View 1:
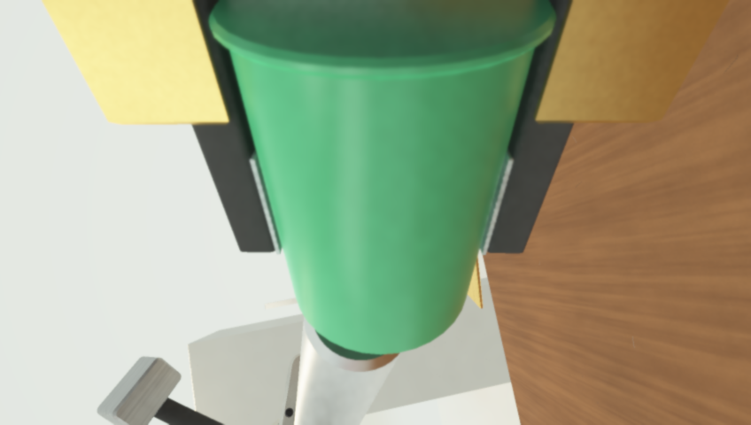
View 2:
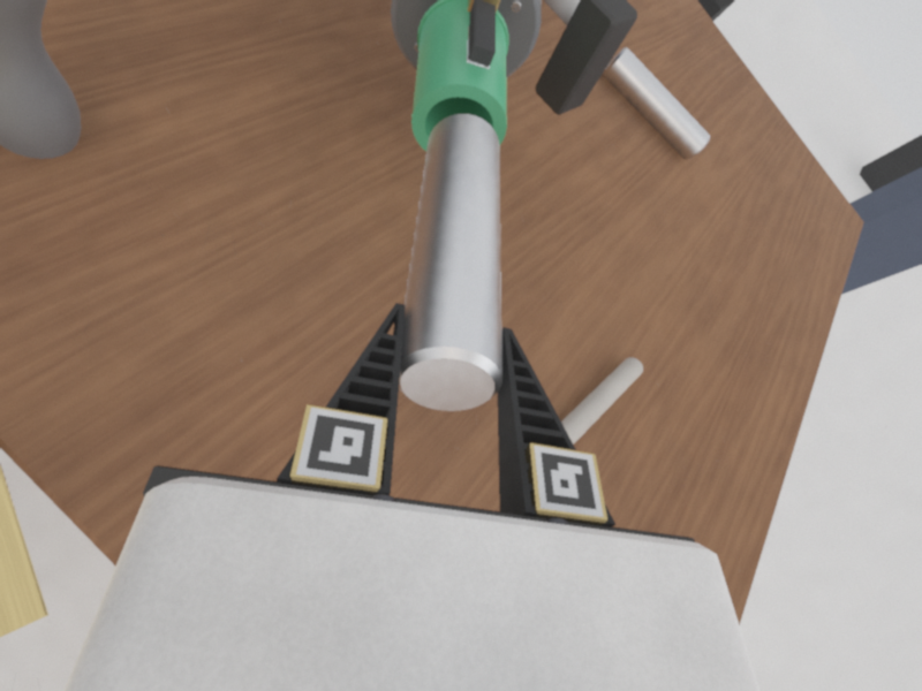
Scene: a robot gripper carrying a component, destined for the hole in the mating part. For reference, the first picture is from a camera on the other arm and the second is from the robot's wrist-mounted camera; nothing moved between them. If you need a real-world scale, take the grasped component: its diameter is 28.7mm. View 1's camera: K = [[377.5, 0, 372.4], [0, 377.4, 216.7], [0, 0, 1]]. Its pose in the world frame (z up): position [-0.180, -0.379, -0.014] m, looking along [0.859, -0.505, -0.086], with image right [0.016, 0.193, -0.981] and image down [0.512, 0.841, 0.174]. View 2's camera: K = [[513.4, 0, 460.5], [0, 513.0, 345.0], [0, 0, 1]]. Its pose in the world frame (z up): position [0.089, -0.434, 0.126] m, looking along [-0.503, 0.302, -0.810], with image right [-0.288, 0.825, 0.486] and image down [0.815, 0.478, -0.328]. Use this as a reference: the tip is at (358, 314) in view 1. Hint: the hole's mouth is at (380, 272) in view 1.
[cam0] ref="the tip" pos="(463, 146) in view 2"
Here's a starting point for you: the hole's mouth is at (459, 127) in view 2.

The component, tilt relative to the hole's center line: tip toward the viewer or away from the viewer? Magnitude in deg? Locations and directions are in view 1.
toward, 5°
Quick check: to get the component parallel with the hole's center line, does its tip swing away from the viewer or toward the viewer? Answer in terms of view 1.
away
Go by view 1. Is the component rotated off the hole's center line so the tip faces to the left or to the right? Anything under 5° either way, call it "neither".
right
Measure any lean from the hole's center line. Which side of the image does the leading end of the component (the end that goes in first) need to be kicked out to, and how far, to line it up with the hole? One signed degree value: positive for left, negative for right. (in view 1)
11°
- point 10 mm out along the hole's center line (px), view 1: (380, 297)
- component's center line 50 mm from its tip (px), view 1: (338, 379)
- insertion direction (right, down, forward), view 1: [-0.01, -0.73, -0.69]
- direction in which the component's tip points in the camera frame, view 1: [0.17, -0.66, -0.73]
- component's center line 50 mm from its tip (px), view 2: (458, 225)
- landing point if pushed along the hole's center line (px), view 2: (464, 116)
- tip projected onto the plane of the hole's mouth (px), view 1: (356, 274)
